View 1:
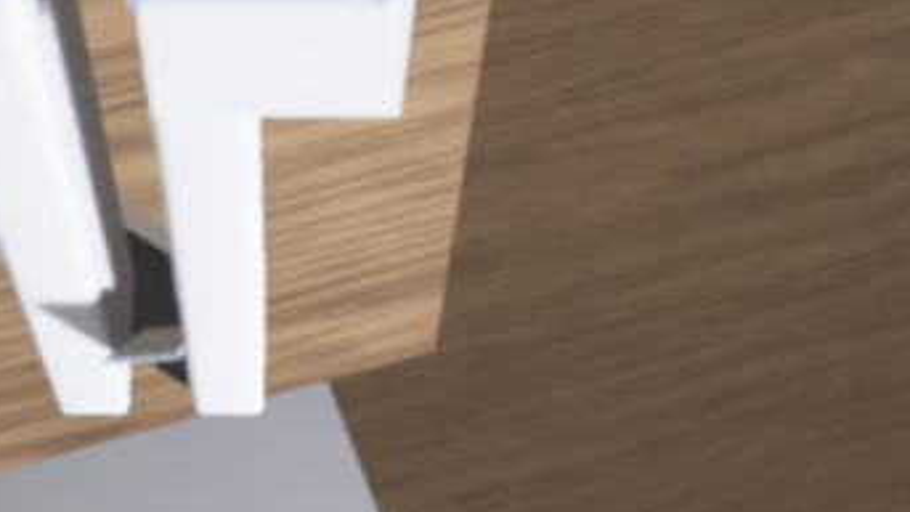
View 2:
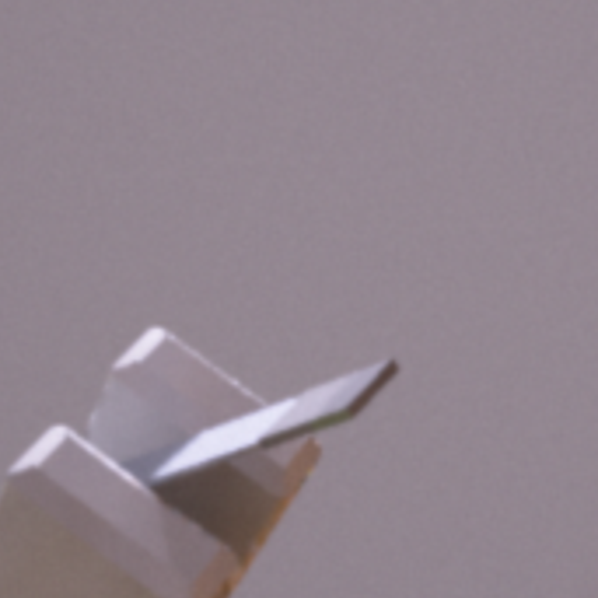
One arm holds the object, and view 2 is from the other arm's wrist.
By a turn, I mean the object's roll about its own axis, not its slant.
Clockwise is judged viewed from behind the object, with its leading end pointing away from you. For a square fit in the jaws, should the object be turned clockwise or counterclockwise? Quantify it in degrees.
Clockwise, 4°
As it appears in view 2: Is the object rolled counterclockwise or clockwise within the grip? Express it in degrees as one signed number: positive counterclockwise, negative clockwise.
-4
